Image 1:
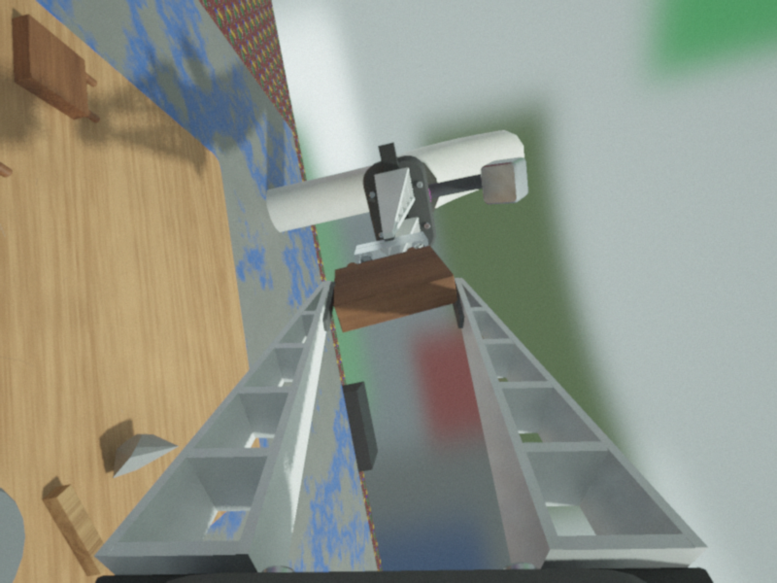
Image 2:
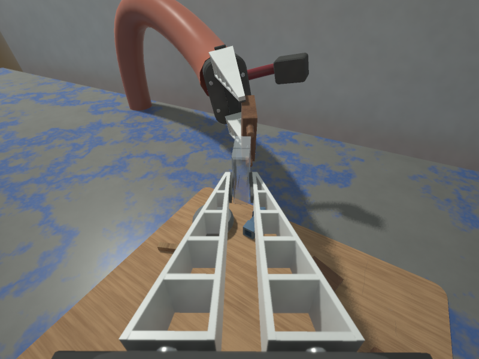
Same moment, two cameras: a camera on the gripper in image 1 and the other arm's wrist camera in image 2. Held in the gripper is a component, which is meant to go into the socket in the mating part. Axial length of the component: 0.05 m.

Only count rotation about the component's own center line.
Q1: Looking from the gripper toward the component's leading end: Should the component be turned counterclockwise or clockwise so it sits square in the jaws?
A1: clockwise
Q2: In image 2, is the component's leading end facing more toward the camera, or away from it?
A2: toward
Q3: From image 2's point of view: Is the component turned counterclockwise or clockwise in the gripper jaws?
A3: clockwise
